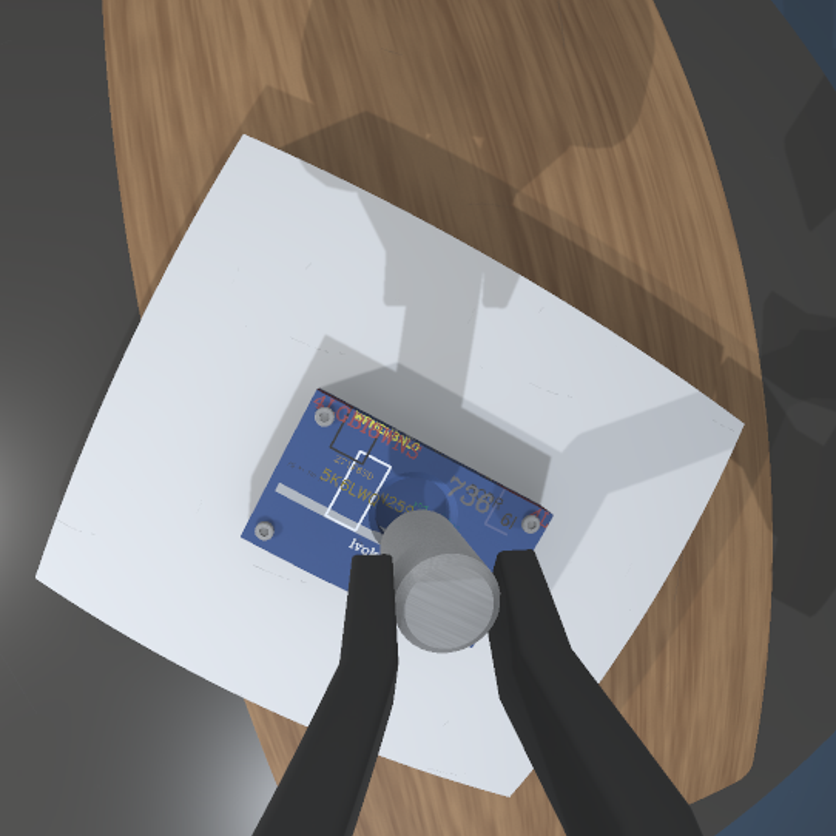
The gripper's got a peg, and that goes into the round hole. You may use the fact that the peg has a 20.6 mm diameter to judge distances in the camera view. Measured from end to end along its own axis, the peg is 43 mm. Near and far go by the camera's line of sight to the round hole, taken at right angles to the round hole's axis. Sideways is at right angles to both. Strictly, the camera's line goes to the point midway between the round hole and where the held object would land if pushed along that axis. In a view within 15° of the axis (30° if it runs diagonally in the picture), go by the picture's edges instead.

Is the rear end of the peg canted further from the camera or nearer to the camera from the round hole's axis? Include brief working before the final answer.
Tip at (419, 546)
30 mm back along its center line: (438, 585)
If it were straight, that would be at (434, 591)
The difference has a component of 5.0 px nearer to the camera
At about 4.28 px/mm, that's 5.0 / 4.28 = 1.2 mm
Its rear end leans asin(1.2 / 30) = 2° that way, so its tip points further from the camera
Final answer: nearer
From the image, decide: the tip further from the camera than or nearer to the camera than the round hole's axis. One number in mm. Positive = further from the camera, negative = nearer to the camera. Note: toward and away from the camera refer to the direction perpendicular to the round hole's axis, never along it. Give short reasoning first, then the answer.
Tip at (419, 546), round hole at (413, 515)
Gap along the axis ≈ 16.0 mm
Pushed straight in, it lands at (412, 529)
Its miss has a component of 12.4 px further from the camera
Scale that way ≈ 3.31 px/mm
Offset = 12.4 / 3.31 = 3.7 mm
Final answer: +3.7
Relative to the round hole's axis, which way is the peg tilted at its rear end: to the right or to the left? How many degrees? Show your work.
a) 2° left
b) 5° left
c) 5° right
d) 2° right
Tip at (419, 546)
30 mm back along its center line: (438, 585)
If it were straight, that would be at (434, 591)
The difference has a component of 5.3 px to the right
At about 4.8 px/mm, that's 5.3 / 4.8 = 1.1 mm
Its rear end leans asin(1.1 / 30) = 2° that way, so its tip points to the left
Final answer: d
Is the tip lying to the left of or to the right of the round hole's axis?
left
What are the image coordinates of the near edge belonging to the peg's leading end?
(408, 517)
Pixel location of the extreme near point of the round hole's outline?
(400, 481)
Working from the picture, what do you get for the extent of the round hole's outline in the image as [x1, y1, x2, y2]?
[375, 478, 450, 551]
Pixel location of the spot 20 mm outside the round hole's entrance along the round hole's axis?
(421, 536)
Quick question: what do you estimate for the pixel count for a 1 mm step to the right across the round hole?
3.5
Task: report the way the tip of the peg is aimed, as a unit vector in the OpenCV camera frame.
[-0.02, -0.01, 1.00]
